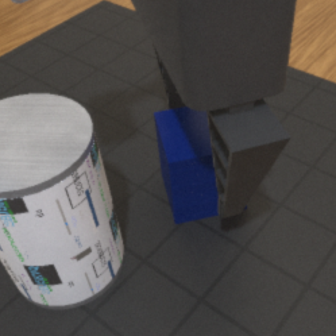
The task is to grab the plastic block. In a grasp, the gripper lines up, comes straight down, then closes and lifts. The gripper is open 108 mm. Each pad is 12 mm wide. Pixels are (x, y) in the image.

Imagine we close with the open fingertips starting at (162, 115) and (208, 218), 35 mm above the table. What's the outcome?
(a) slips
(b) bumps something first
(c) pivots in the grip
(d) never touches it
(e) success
e
